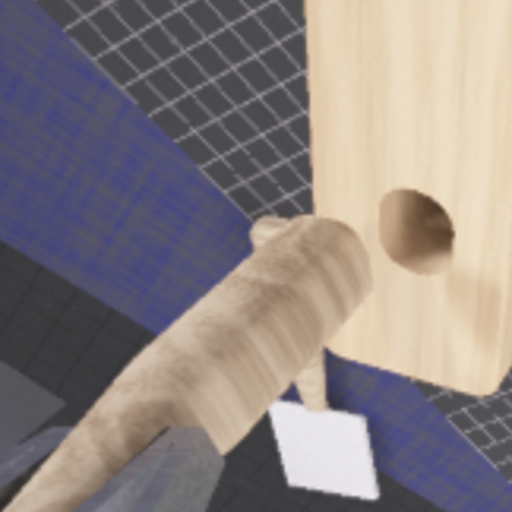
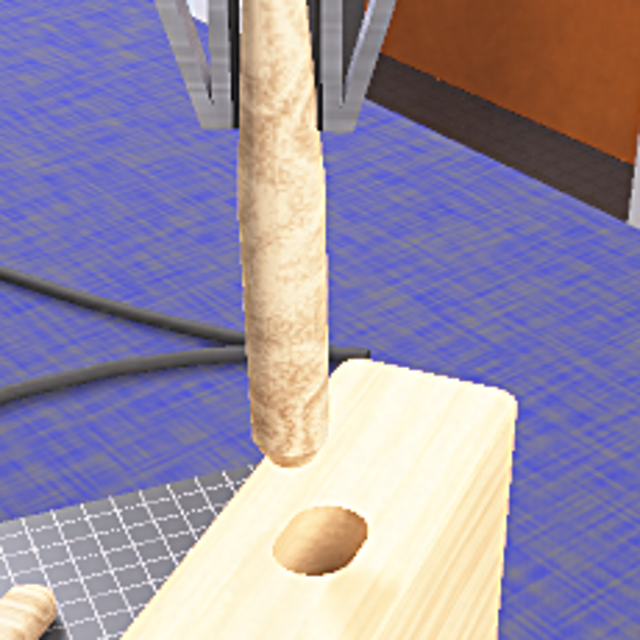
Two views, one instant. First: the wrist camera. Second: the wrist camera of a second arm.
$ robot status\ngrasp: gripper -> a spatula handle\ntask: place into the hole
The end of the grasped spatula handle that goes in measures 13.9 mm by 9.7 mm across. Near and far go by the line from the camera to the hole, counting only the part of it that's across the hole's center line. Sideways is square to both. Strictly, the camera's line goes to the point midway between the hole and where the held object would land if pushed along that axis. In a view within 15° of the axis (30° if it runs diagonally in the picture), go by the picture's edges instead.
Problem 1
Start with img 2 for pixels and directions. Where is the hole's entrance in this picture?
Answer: (321, 539)

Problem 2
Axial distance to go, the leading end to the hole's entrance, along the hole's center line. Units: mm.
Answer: 11.7 mm

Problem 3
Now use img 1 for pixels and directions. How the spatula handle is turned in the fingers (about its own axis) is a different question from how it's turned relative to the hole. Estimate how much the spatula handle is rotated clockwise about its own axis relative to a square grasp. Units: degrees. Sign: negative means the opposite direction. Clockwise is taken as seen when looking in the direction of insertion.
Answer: 0

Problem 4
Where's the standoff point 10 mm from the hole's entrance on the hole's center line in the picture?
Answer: (386, 264)

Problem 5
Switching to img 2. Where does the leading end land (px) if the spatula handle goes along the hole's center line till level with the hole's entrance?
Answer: (293, 520)

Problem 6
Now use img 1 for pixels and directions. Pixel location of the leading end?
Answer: (344, 245)

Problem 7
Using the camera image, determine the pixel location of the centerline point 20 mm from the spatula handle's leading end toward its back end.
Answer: (266, 323)

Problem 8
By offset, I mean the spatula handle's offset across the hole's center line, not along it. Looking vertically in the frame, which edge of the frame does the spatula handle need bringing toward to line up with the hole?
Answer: The bottom edge

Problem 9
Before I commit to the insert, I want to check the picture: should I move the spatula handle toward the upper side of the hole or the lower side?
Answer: Move it toward the lower side in the picture.

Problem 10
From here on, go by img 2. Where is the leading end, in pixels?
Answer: (291, 448)

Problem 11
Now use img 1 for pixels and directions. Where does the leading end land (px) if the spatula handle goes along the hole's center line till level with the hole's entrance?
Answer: (382, 209)

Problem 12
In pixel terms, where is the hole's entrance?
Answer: (416, 233)

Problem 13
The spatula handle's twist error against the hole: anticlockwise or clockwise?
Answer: The twist error is anticlockwise.

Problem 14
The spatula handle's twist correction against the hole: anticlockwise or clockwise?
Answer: The twist correction is clockwise.

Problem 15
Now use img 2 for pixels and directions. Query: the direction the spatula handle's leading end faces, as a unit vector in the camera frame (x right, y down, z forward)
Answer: [-0.01, 0.76, 0.65]

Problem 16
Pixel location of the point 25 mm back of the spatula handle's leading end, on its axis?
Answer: (285, 278)
